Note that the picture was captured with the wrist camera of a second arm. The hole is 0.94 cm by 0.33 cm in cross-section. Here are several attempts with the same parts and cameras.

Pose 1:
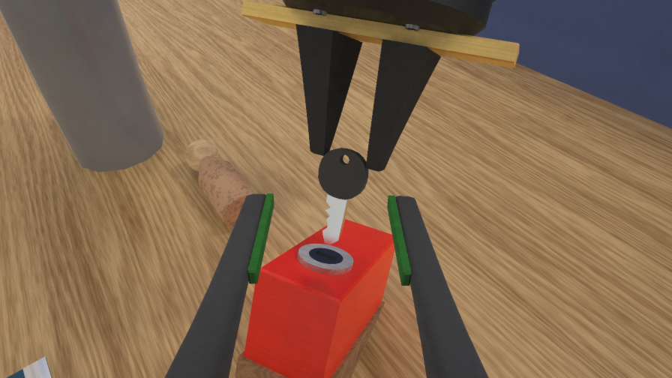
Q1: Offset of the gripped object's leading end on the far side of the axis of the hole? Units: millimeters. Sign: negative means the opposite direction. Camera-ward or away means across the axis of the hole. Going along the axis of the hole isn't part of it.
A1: 0.0
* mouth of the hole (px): (326, 255)
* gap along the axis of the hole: 6.1 mm

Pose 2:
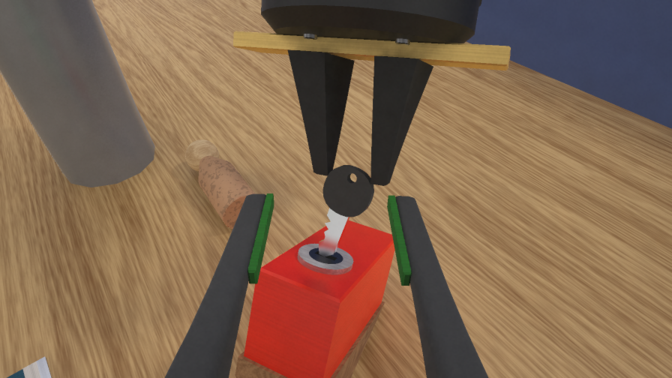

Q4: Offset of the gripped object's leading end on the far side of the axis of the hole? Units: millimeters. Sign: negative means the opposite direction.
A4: -0.1
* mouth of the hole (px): (326, 255)
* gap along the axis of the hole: 0.4 mm

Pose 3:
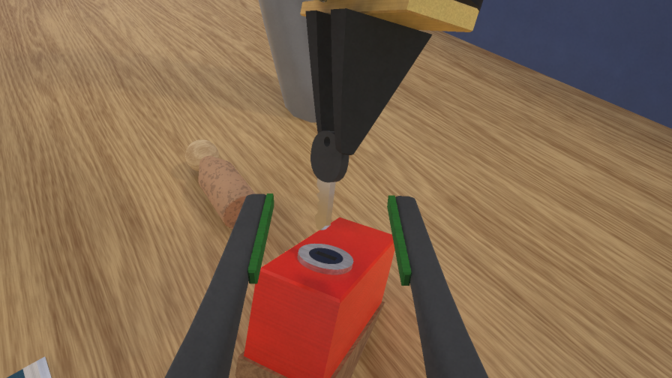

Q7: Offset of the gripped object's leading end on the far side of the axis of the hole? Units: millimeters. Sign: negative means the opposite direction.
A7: -1.0
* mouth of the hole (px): (326, 255)
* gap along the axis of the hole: 11.9 mm

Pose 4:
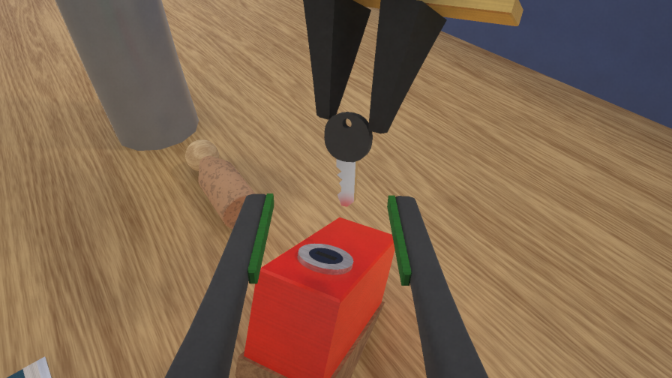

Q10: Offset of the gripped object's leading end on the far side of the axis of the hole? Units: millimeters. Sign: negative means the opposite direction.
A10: 11.3
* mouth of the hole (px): (326, 255)
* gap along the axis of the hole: 20.2 mm

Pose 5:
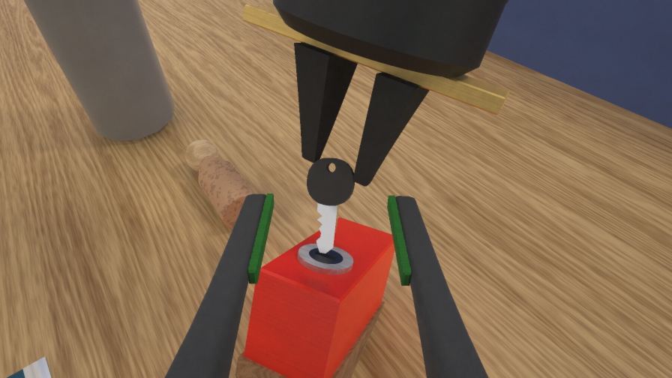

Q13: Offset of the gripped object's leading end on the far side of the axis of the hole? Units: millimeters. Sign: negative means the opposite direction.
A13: 1.6
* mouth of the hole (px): (326, 255)
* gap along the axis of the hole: 0.6 mm

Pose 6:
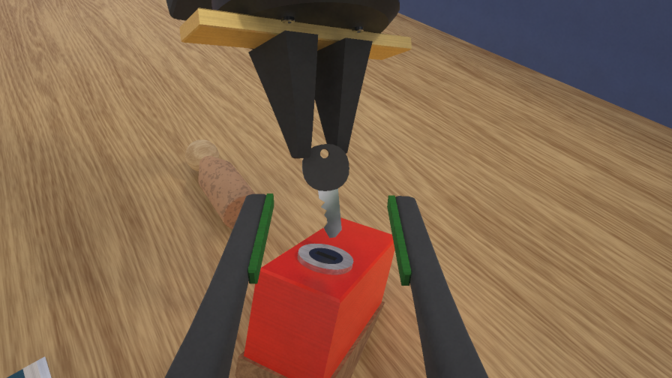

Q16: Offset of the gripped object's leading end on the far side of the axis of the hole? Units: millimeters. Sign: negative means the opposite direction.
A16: 7.2
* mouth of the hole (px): (326, 255)
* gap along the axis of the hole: 5.9 mm

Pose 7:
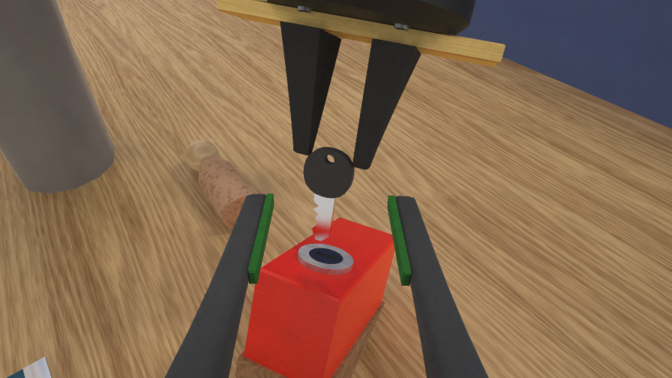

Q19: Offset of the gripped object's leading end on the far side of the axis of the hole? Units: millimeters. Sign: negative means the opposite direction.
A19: 2.8
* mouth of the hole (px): (326, 255)
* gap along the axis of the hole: 5.8 mm
